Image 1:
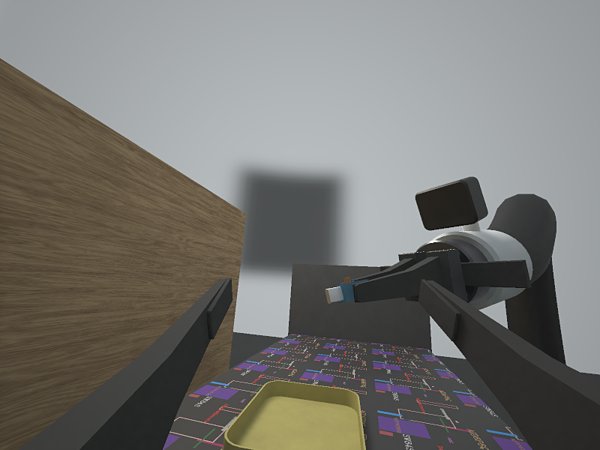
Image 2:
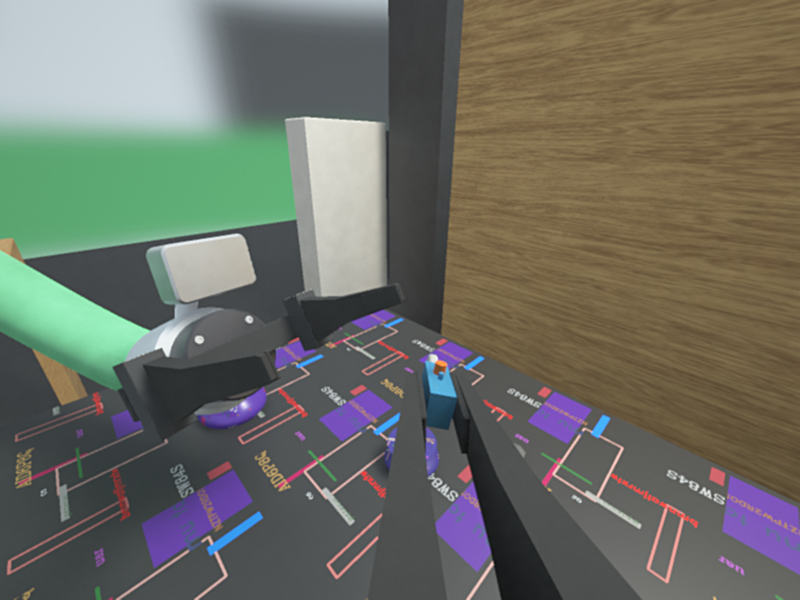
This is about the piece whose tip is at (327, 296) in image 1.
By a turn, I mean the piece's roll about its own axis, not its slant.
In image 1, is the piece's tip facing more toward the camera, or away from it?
toward
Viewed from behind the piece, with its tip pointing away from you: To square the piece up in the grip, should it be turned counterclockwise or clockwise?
counterclockwise
